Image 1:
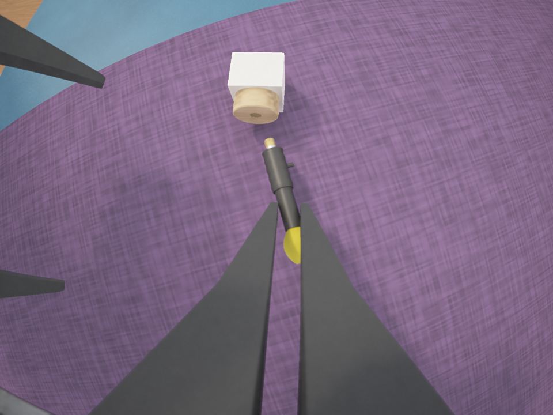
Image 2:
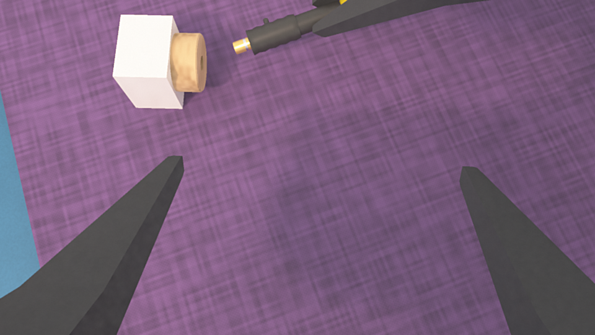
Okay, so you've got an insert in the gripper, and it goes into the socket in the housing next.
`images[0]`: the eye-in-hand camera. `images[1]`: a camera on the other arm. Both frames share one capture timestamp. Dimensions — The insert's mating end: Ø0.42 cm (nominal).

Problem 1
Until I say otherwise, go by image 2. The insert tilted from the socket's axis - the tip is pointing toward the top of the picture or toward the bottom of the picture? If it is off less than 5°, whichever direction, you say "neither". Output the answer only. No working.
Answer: Down

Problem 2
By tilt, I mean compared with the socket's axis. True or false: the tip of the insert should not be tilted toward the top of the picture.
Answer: False

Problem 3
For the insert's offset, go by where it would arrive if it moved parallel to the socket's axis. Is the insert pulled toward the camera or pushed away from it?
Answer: pushed

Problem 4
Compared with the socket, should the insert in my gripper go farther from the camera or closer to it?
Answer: It should go closer to the camera.

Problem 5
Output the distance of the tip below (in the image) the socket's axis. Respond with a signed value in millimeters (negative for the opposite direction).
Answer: -5.0

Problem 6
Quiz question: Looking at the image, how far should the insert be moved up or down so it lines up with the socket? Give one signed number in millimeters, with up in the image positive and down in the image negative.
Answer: -5.0 mm
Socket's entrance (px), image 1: (255, 115)
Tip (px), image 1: (269, 140)
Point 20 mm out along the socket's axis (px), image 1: (251, 162)
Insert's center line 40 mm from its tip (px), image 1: (296, 235)
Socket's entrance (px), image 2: (202, 63)
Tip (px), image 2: (234, 48)
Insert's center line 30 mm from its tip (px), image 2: (319, 17)
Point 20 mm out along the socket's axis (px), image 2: (262, 64)
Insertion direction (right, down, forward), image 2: [-1.00, -0.02, 0.00]
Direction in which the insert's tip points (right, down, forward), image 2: [-0.94, 0.33, 0.06]
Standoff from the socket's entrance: 10.3 mm
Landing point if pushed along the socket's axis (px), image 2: (203, 47)
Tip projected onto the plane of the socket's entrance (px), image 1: (270, 117)

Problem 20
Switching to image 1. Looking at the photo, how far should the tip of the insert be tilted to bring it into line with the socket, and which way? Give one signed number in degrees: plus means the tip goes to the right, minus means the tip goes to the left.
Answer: 17°

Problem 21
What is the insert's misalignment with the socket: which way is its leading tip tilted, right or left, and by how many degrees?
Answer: Left, 17 degrees
